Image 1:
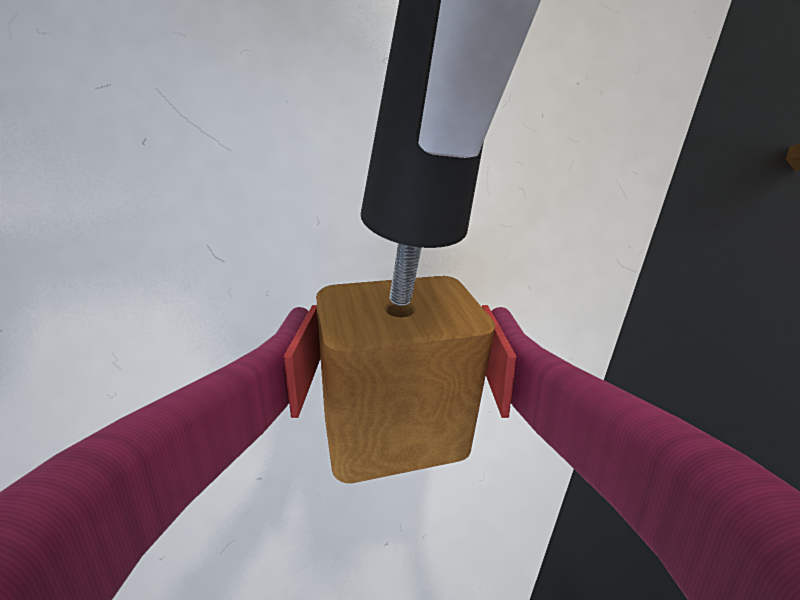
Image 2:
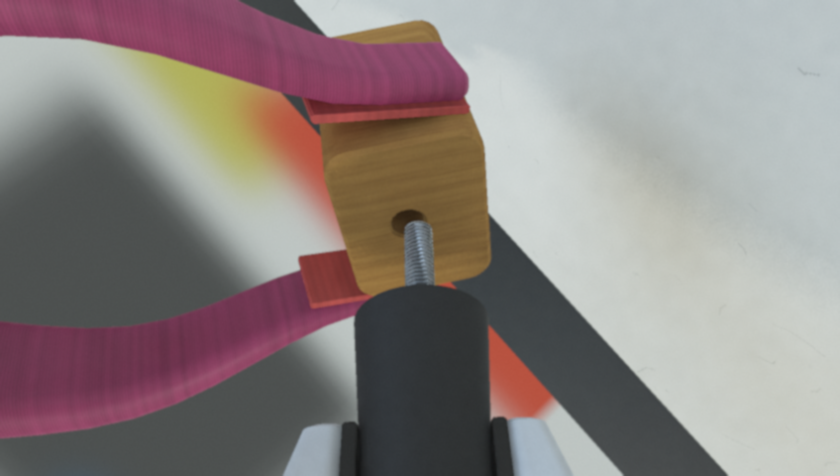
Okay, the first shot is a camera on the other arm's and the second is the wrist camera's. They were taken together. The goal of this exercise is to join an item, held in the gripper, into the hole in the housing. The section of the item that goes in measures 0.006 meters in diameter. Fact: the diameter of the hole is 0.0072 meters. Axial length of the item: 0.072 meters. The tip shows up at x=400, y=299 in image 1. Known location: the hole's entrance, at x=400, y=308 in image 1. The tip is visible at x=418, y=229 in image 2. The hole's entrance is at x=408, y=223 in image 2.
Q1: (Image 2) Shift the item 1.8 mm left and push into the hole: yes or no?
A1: No. Tilt the item's back end 9° right and 3° to the near side, pivoting on its tip. Then make that move, and guide it straight in.
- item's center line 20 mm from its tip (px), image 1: x=412, y=232
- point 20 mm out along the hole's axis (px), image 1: x=403, y=237
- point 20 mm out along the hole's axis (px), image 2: x=424, y=295
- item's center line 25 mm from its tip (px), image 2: x=421, y=331
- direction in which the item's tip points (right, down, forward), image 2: [-0.03, -0.76, 0.65]
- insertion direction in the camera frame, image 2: [-0.17, -0.70, 0.70]
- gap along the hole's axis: 1.9 mm
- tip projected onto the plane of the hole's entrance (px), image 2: x=416, y=223
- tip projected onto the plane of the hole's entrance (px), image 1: x=399, y=305
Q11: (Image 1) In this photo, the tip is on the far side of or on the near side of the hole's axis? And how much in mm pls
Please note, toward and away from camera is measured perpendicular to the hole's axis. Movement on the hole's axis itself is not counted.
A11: 1.8 mm to the far side
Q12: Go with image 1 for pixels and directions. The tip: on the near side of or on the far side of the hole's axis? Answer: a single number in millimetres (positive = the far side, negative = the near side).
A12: 1.8
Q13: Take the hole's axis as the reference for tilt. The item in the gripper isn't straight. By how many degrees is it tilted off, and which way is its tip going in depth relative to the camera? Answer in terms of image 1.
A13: 7°, tip away from the camera
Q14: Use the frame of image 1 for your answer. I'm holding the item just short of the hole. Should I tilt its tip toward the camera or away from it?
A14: Toward the camera.
